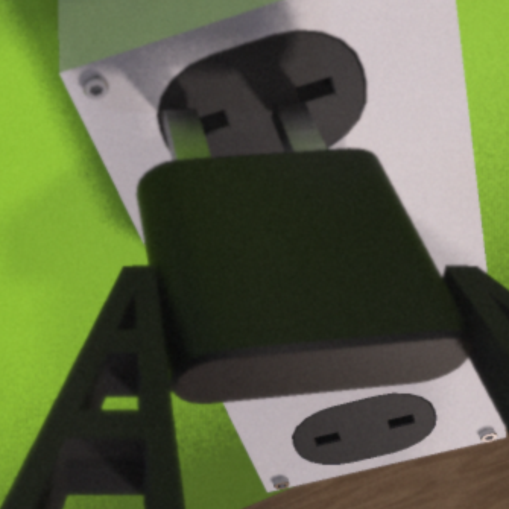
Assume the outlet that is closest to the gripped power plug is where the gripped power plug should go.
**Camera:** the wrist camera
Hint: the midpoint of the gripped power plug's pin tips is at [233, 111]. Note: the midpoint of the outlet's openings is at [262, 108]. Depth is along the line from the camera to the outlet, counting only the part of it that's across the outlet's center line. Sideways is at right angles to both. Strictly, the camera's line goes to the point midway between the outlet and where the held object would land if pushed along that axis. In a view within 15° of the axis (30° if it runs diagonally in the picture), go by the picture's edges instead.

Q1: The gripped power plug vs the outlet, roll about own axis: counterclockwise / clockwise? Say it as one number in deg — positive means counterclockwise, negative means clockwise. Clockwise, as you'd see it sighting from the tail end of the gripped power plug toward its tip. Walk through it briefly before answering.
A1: Across its tip, its midline runs from [163, 115] to [302, 106]
Matched to the outlet, that would run from [166, 131] to [302, 89]
So it's rolled about 21° clockwise
=> -21
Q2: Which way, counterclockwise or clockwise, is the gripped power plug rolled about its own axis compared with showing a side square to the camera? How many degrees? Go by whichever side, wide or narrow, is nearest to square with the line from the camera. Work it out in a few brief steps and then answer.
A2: Across its tip, its midline runs from [163, 115] to [302, 106]
Square to the camera, that would run from [166, 132] to [302, 89]
So it's rolled about 21° clockwise
=> Clockwise, 21 deg
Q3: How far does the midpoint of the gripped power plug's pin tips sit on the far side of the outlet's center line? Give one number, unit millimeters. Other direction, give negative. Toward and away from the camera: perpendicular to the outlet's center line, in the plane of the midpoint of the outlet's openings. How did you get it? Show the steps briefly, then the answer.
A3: Tip at [233, 111], outlet at [262, 108]
Gap along the axis ≈ 1.0 mm
Pushed straight in, it lands at [232, 107]
Its miss has a component of 9.8 px towards the camera
Scale that way ≈ 3.76 px/mm
Offset = 9.8 / 3.76 = 2.6 mm
=> -2.6
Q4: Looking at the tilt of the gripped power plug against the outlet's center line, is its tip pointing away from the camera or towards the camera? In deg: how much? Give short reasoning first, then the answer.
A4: Tip at [233, 111]
30 mm back along its center line: [281, 247]
If it were straight, that would be at [276, 233]
The difference has a component of 16.6 px away from the camera
At about 4.07 px/mm, that's 16.6 / 4.07 = 4.1 mm
Its tail end leans asin(4.1 / 30) = 8° that way, so its tip points towards the camera
=> Towards, 8 deg
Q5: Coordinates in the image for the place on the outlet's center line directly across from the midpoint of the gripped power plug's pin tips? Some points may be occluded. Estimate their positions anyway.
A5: [263, 111]
